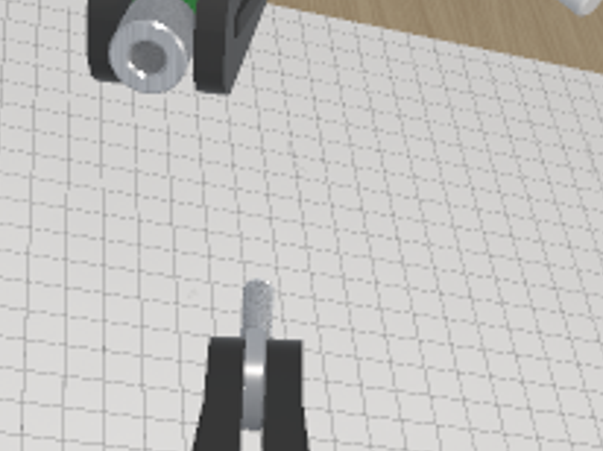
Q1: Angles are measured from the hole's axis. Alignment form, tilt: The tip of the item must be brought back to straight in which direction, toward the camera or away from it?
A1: The tip must be brought back 6° away from the camera.

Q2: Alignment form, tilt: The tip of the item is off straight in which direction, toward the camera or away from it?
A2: The tip is off straight by 6° toward the camera.

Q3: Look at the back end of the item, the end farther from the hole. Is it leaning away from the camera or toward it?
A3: Away

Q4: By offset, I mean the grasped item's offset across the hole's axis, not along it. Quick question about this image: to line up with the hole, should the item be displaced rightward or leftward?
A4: It should be displaced leftward.

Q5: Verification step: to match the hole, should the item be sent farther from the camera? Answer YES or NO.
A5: NO

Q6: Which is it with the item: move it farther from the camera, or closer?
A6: Move it closer to the camera, 19.1 mm.

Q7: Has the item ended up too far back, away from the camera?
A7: Yes

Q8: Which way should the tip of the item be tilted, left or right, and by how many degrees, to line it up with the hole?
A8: Right, 9 degrees

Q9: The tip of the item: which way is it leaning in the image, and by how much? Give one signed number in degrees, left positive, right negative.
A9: 9°

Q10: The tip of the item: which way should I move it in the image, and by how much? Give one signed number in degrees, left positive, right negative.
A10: -9°
